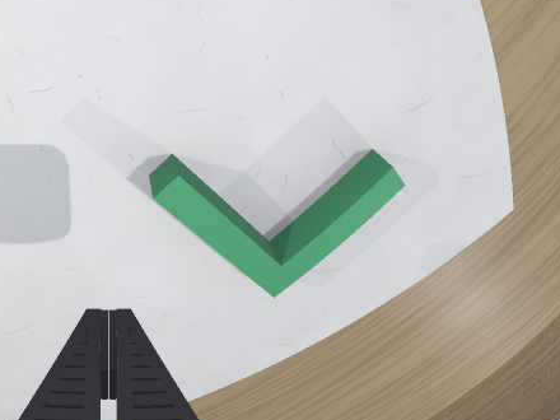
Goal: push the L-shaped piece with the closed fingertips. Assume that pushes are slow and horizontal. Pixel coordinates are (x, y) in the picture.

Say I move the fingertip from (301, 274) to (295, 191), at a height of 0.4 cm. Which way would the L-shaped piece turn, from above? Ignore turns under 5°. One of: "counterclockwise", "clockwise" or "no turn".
counterclockwise
